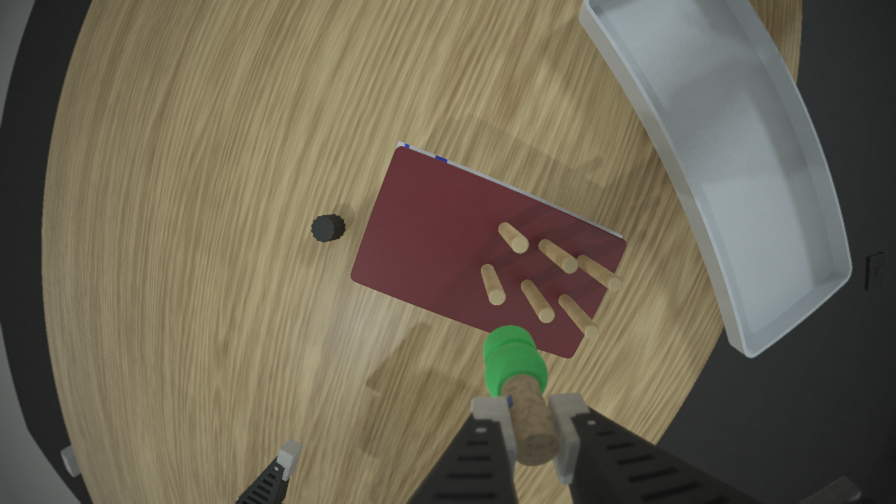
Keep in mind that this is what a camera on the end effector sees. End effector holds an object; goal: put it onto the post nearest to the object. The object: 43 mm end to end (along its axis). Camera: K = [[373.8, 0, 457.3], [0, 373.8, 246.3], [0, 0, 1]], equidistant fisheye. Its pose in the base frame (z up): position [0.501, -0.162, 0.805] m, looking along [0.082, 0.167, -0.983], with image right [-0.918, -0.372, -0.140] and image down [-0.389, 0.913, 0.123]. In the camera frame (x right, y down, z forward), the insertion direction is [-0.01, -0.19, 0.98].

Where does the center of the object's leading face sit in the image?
(508, 348)
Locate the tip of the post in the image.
(497, 297)
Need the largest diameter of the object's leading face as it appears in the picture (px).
51 px
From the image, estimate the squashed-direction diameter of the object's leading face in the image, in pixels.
44 px
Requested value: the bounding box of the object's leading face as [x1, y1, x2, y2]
[482, 325, 533, 369]
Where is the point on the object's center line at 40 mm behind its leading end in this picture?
(534, 440)
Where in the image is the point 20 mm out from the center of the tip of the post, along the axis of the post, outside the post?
(505, 318)
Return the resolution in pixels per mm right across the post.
2.8
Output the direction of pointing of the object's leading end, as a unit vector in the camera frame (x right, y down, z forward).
[-0.01, -0.22, 0.97]
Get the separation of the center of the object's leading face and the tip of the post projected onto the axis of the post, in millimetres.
27.7 mm
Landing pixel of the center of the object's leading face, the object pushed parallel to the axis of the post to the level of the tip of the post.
(497, 314)
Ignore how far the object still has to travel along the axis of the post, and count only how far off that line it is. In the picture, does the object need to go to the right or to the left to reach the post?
It needs to go to the right.
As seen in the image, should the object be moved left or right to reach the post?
Right
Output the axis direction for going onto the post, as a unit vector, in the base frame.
[0.17, 0.00, -0.99]
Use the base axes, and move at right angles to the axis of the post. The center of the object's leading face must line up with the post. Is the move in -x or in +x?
+x
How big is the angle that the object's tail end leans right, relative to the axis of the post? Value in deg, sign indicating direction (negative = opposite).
-1
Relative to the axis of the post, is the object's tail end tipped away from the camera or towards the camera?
Away
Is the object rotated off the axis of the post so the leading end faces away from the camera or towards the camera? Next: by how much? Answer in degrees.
Towards, 2°
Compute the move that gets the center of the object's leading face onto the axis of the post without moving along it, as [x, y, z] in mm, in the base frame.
[2.5, -5.8, 0.4]
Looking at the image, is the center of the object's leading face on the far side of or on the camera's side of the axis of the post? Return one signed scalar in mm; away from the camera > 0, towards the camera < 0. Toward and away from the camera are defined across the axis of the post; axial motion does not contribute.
+6.0
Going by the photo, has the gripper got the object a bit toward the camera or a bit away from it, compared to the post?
A bit away from the camera, 6.0 mm.
